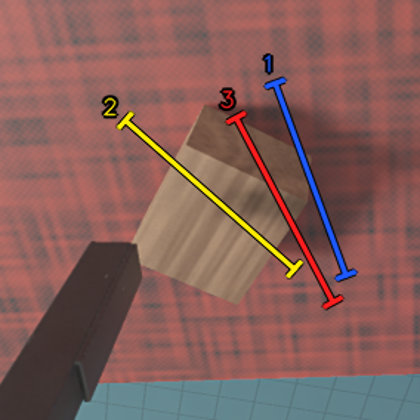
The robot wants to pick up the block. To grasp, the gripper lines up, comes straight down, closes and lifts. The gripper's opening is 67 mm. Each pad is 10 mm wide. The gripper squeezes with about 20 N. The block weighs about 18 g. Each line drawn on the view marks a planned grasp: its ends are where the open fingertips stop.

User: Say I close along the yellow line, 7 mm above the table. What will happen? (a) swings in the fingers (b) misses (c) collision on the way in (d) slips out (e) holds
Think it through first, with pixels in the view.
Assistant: Open fingertips: (125, 120) and (294, 269)
Way in: clear.
The fingers overlap it by 15 mm from their tips.
Width at the pads: 38 mm
Once gripped, the pads press on it about 15° from head-on.
Weight: about 18 g
Center of mass: (221, 205), 3 mm horizontally from the middle of where it's gripped
The pads can hold that.
Answer: e
